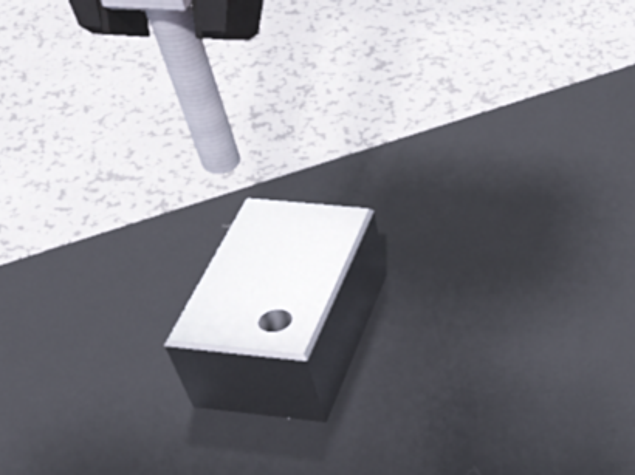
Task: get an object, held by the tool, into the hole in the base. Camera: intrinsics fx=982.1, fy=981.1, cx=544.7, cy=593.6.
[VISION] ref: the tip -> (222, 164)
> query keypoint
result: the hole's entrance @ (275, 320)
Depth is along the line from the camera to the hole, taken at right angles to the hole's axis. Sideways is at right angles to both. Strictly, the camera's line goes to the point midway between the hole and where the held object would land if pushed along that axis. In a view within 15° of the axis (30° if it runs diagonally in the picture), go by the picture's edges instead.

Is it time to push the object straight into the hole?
Yes. It's lined up and straight, so slide it straight in.
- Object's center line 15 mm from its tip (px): (188, 66)
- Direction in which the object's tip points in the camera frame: [0.04, 0.55, 0.83]
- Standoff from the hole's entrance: 31 mm
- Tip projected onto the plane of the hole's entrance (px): (275, 321)
